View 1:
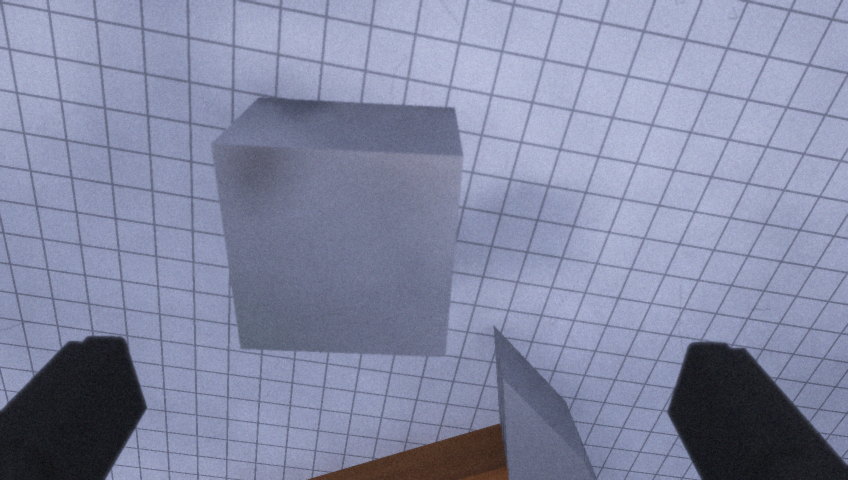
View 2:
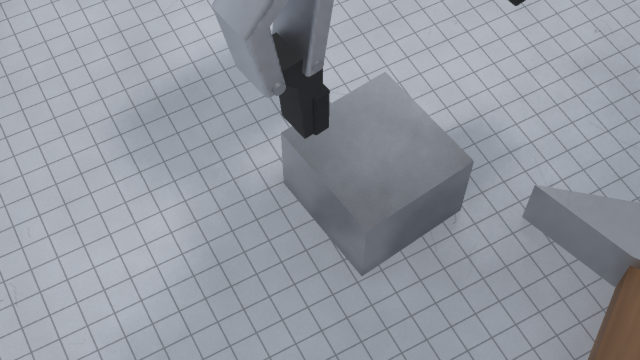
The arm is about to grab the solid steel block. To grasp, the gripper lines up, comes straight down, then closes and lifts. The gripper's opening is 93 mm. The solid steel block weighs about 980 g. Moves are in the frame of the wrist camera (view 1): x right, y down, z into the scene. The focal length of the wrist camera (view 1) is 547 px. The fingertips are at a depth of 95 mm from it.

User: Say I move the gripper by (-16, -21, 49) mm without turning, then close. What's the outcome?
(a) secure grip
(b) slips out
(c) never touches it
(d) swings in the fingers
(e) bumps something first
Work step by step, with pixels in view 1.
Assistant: Open fingertips: (174, 246) and (529, 250)
Their height above the table: 30 mm
Way in: clear.
The fingers overlap it by 10 mm from their tips.
Width at the pads: 55 mm
Once gripped, the pads press on it head-on.
Weight: about 980 g
Center of mass: (350, 225), 2 mm horizontally from the middle of where it's gripped
The pads can hold that.
Answer: a

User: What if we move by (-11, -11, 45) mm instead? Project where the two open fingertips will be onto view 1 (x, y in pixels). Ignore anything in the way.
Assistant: (189, 288) and (553, 292)

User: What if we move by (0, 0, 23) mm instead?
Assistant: (194, 347) and (626, 351)

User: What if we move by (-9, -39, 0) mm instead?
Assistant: (85, 145) and (624, 151)
